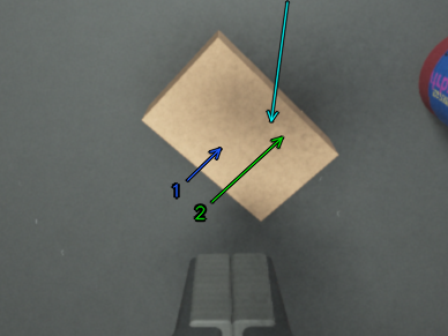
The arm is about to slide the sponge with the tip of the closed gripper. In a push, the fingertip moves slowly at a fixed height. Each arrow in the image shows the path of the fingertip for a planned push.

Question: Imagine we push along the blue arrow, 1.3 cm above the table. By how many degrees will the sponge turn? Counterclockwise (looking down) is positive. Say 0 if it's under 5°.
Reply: 0
